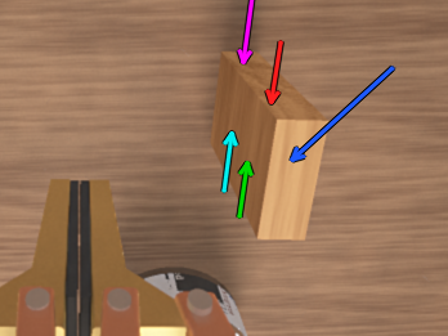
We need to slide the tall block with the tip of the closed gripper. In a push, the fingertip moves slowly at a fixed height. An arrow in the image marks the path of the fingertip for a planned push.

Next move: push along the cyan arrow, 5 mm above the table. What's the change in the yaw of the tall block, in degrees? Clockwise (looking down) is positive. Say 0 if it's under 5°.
0
